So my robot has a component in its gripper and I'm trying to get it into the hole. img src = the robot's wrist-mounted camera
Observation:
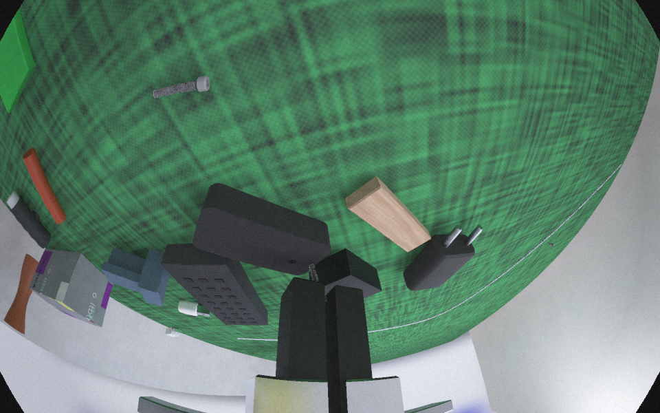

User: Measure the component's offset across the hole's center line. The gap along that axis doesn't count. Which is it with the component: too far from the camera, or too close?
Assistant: Too far from the camera, 2 mm.

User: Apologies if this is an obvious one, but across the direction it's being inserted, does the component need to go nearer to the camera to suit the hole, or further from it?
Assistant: nearer

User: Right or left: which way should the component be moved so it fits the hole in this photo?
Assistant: left

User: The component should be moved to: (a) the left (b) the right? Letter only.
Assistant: a

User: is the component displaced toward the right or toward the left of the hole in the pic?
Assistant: toward the right

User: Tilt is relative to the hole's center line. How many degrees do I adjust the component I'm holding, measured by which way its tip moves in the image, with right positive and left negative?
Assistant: 11.1°
